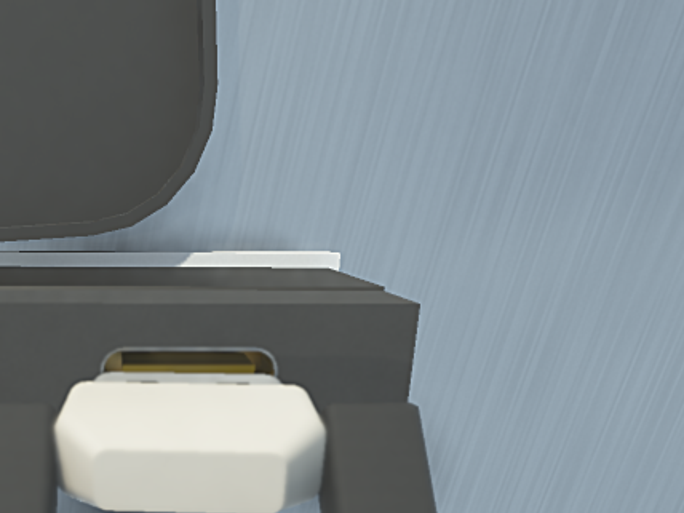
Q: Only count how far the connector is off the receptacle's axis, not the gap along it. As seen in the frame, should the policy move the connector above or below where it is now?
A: Below
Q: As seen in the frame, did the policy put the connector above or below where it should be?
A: Above
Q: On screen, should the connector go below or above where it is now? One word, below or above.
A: below
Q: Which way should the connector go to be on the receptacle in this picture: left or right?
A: right
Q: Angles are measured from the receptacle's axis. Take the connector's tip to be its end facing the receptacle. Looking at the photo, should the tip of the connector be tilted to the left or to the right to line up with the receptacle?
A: To the left.
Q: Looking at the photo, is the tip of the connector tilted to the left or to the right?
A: To the right.
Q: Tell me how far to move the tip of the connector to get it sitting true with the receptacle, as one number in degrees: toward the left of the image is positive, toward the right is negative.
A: 5°
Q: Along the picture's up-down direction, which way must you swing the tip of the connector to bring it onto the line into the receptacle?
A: Downward
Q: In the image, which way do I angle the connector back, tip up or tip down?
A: Tip down
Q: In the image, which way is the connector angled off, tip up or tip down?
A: Tip up
